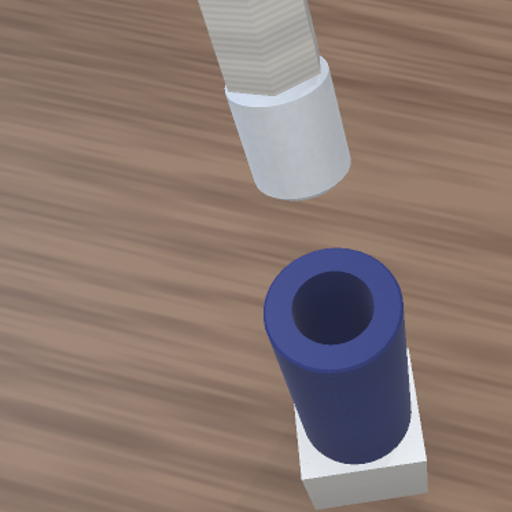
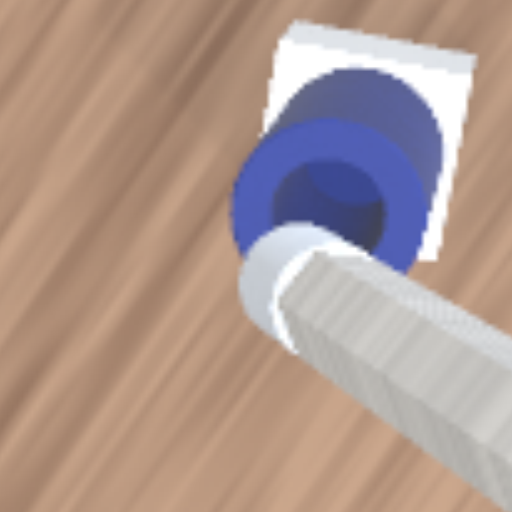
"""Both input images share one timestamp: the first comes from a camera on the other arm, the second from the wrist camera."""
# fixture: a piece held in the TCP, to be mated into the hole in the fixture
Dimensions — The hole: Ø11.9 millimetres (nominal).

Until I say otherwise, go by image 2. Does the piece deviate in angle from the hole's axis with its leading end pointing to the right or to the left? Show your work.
Leading end at (294, 279)
50 mm back along its center line: (470, 395)
If it were straight, that would be at (231, 413)
The difference has a component of 235.4 px to the right
At about 13.33 px/mm, that's 235.4 / 13.33 = 17.7 mm
Its rear end leans asin(17.7 / 50) = 21° that way, so its leading end points to the left
Answer: left
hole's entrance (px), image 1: (333, 307)
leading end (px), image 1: (304, 176)
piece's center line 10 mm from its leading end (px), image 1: (282, 97)
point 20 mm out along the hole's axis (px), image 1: (316, 234)
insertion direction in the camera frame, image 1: [0.03, 0.43, 0.90]
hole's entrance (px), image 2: (328, 215)
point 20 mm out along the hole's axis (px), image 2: (311, 252)
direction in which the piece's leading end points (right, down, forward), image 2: [-0.41, -0.17, 0.89]
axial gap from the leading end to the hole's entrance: 32.8 mm
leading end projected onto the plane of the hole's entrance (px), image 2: (324, 216)
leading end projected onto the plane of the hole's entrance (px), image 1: (334, 309)

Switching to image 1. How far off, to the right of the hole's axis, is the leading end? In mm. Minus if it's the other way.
0.2
